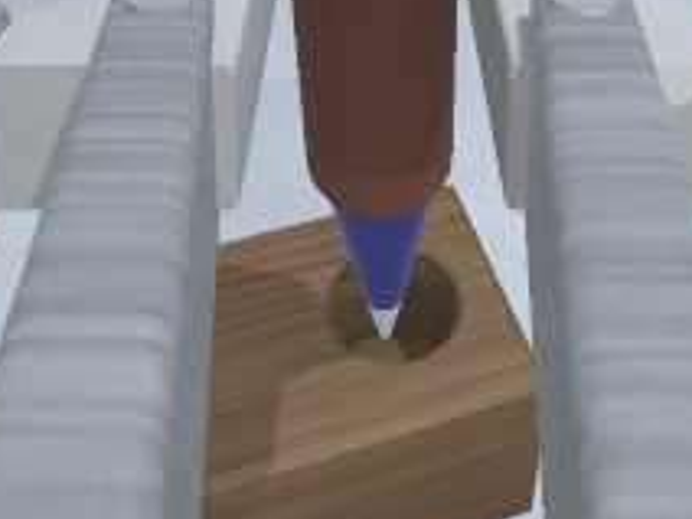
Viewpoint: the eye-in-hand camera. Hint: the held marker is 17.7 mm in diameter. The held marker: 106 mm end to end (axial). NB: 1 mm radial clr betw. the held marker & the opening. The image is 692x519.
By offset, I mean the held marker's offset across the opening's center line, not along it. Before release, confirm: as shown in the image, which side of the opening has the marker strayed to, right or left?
Left

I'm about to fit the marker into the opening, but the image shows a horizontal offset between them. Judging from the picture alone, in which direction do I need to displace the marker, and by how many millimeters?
Right, 1 mm.

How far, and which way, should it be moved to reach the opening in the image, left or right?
1 mm right

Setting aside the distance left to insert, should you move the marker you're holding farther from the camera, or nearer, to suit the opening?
Farther

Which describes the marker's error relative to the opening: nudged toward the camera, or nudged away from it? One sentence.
It's nudged toward the camera.

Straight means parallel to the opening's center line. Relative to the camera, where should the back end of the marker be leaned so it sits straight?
Away from the camera

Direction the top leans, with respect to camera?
Toward the camera.

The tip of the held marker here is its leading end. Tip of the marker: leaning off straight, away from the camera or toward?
Away
